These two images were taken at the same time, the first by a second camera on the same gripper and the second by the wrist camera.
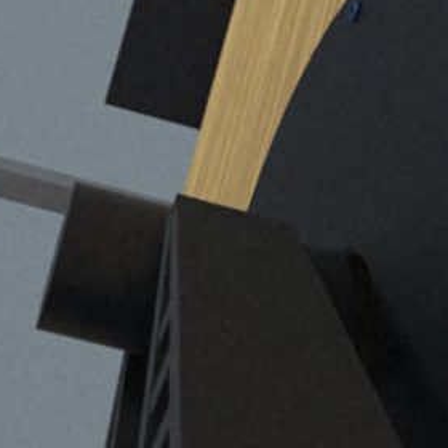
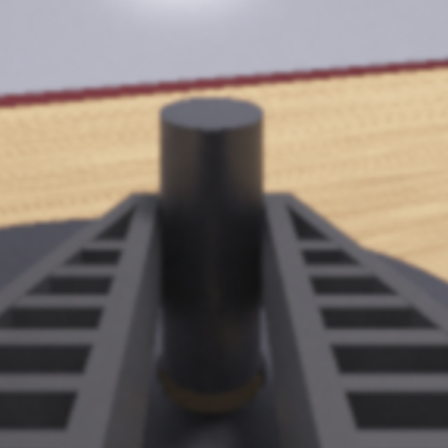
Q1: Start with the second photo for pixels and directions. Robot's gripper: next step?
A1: It's lined up and straight, so guide it straight in.
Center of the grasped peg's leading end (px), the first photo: [332, 321]
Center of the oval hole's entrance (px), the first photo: [346, 325]
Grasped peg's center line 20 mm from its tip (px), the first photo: [205, 289]
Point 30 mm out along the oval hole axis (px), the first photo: [154, 276]
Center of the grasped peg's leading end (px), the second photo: [211, 355]
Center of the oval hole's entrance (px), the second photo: [211, 367]
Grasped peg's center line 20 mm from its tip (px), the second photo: [211, 244]
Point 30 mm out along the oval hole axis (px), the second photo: [211, 199]
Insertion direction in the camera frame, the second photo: [0.00, 0.97, 0.23]
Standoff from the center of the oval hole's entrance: 2.2 mm
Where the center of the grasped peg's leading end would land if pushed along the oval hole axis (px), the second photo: [211, 367]
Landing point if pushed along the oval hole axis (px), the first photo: [345, 325]
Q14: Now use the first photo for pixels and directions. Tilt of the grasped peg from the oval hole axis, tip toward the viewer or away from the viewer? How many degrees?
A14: 0.0 degrees
